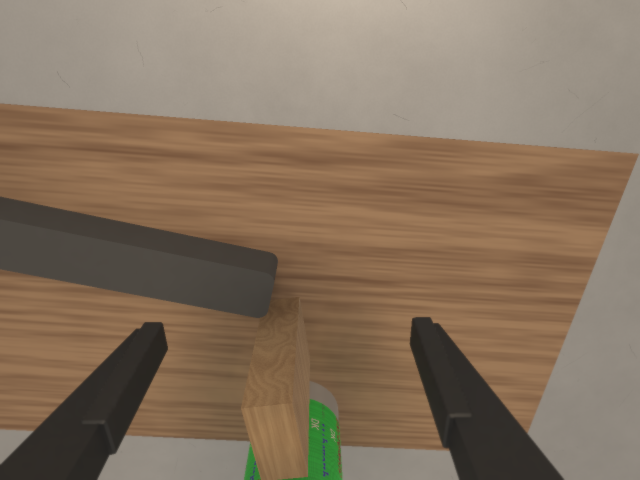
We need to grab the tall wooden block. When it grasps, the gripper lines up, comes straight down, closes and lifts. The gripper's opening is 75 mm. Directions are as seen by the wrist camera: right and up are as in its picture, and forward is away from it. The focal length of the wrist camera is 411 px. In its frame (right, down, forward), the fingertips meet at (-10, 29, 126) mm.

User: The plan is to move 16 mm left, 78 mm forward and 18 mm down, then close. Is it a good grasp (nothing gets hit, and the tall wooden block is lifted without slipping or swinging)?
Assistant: No.

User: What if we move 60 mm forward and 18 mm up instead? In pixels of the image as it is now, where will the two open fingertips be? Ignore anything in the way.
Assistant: (215, 264) and (381, 261)

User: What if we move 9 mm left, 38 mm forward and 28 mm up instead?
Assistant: (178, 243) and (365, 240)

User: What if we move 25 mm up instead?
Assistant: (166, 253) and (410, 249)

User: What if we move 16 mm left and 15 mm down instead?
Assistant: (113, 383) and (357, 378)
